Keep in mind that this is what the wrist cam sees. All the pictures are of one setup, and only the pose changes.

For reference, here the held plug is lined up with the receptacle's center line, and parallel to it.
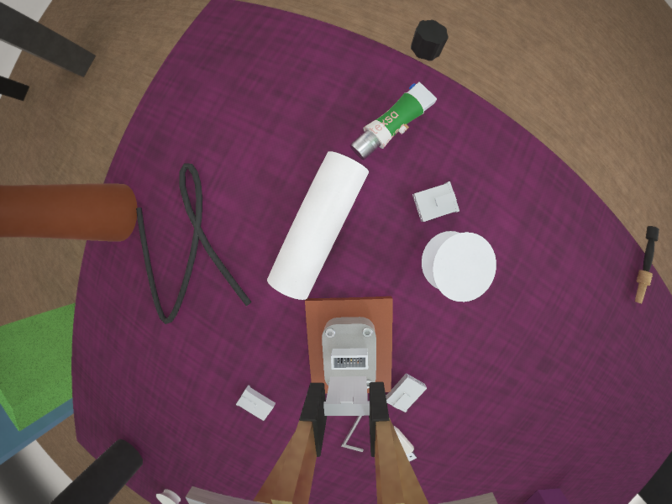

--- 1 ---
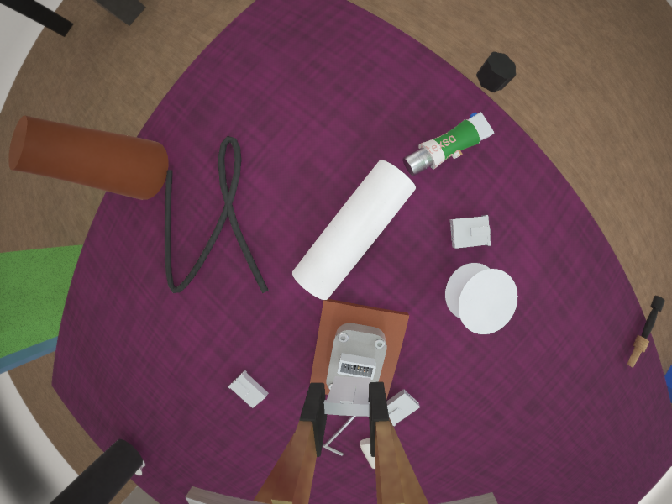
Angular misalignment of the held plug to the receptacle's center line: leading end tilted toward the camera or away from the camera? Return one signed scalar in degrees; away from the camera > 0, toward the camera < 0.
+1
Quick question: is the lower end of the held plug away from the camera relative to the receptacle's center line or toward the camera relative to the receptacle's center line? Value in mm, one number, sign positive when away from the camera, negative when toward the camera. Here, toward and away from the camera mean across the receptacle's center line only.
-4.6
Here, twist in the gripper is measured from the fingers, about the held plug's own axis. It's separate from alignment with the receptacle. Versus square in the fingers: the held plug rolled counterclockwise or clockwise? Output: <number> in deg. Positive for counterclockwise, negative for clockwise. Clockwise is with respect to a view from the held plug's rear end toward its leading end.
0
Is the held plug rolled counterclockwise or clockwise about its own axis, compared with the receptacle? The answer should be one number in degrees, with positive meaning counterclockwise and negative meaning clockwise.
+12

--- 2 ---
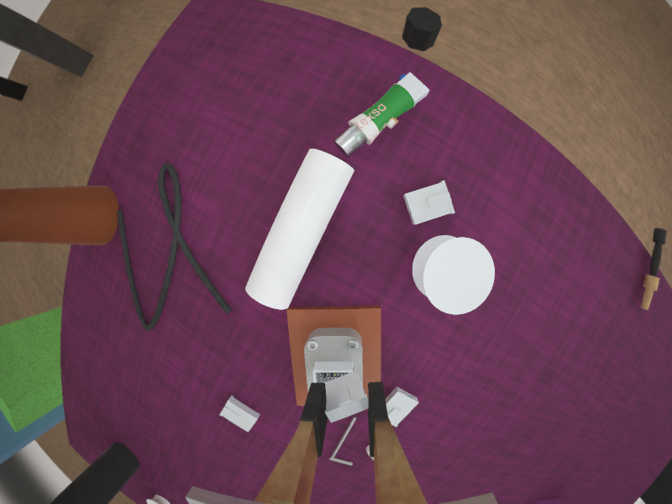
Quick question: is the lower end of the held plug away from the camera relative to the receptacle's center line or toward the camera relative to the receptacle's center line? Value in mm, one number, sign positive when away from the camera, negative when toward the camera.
-2.6
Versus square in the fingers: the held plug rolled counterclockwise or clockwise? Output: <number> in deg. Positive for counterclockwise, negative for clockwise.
+20
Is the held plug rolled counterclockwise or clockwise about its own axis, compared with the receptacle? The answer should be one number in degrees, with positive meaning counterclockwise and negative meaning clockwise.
+20

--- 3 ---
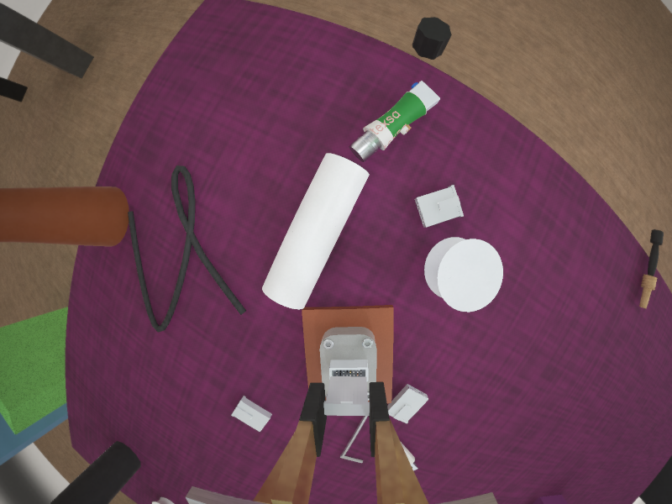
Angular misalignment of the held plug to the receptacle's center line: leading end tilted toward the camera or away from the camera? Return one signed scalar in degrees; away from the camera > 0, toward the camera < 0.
-1
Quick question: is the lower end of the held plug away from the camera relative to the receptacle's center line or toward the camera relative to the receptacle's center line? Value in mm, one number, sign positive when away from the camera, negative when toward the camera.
-3.0
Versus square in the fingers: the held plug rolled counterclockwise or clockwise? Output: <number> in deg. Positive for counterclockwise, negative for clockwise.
-2
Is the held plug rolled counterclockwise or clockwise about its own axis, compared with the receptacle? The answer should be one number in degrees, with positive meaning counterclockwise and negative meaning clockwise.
-2
